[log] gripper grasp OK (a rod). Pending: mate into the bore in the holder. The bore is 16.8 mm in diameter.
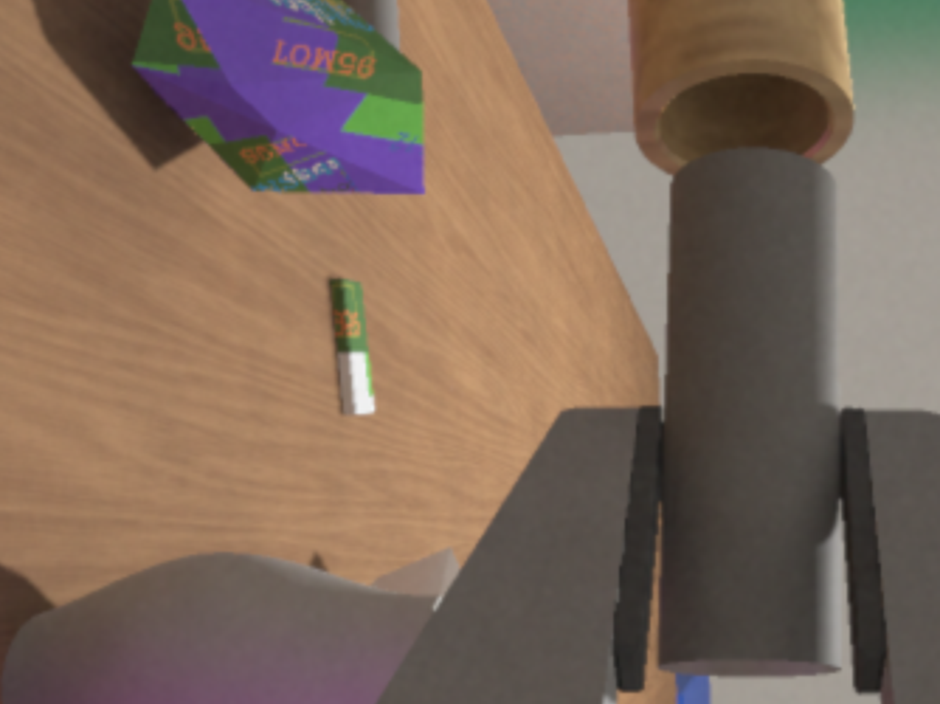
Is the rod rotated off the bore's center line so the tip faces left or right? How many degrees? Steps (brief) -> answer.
Tip at [753, 192]
30 mm back along its center line: [751, 499]
If it were straight, that would be at [778, 495]
The difference has a component of 28.0 px left
At about 11.31 px/mm, that's 28.0 / 11.31 = 2.5 mm
Its back end leans asin(2.5 / 30) = 5° that way, so its tip points right
Final answer: 5 degrees right
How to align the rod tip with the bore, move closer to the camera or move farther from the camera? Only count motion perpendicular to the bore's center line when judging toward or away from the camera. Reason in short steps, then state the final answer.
Tip at [753, 192], bore at [744, 129]
Gap along the axis ≈ 8.1 mm
Pushed straight in, it lands at [747, 117]
Its miss has a component of 11.3 px closer to the camera
Scale that way ≈ 5.95 px/mm
Offset = 11.3 / 5.95 = 1.9 mm
Final answer: Farther
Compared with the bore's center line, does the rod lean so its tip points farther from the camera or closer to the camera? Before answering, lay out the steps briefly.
If it were straight, the rod would be seen about 60° from end-on
It's seen about 62° from end-on
Its back end leans 62 - 60 = 2° farther from the camera, so its tip points closer to the camera
Final answer: Closer
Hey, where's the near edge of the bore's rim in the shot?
[740, 76]
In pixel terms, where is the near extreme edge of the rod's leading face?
[750, 147]
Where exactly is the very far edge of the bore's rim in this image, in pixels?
[748, 175]
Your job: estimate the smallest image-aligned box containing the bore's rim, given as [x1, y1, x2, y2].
[659, 76, 829, 175]
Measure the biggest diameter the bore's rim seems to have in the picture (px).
170
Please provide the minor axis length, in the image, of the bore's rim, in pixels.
98
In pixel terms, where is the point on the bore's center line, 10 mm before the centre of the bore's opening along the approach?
[752, 220]
